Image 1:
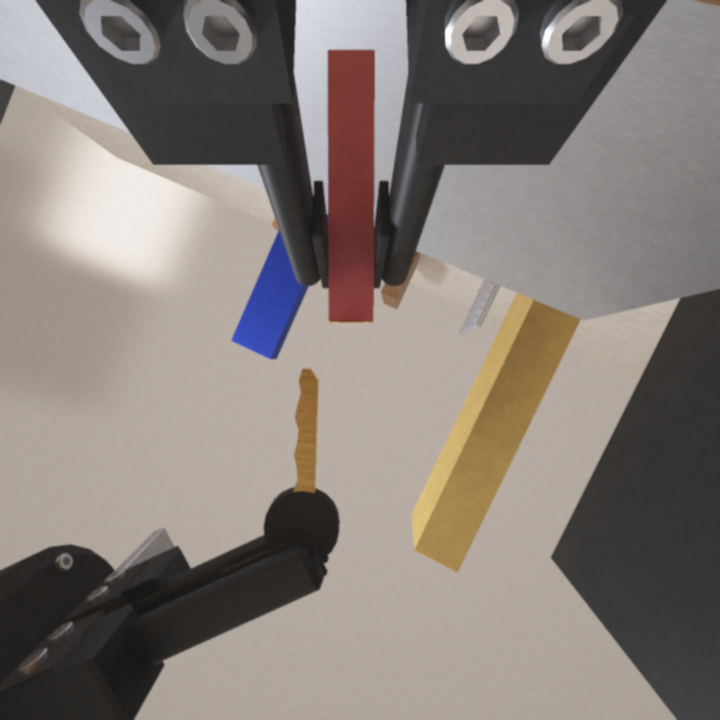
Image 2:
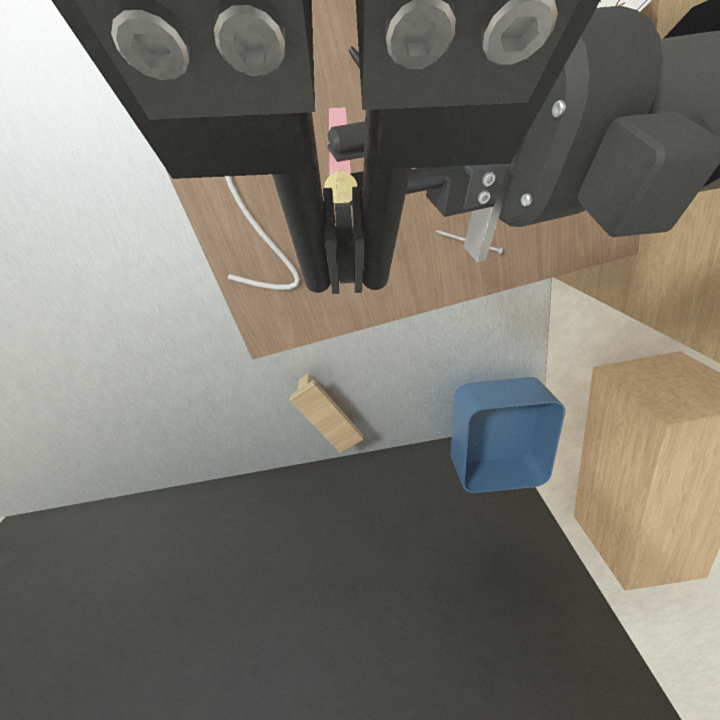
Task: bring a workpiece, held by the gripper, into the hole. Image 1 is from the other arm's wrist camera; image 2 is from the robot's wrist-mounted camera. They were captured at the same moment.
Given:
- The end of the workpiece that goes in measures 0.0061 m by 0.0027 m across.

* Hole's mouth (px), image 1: (351, 322)
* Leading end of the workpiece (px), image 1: (306, 368)
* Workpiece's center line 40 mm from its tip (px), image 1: (302, 521)
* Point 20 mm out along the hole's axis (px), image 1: (351, 401)
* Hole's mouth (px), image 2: (340, 188)
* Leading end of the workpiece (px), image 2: (340, 172)
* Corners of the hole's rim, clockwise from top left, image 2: (336, 179), (344, 179), (345, 196), (337, 197)
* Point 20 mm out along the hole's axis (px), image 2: (342, 218)
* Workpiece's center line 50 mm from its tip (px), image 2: (346, 265)
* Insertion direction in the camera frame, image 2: [-0.04, -0.79, 0.61]
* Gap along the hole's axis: 11 mm
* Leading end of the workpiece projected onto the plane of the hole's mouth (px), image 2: (339, 156)
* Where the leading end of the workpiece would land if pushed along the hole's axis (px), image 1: (306, 322)
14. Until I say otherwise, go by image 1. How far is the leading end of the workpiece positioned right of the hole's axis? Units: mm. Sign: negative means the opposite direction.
-11
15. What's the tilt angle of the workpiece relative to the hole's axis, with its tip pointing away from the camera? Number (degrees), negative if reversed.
0.2
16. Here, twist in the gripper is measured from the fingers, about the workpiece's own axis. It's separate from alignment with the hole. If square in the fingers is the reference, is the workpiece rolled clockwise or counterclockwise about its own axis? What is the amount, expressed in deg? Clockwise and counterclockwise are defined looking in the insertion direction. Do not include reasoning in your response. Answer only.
0.0°
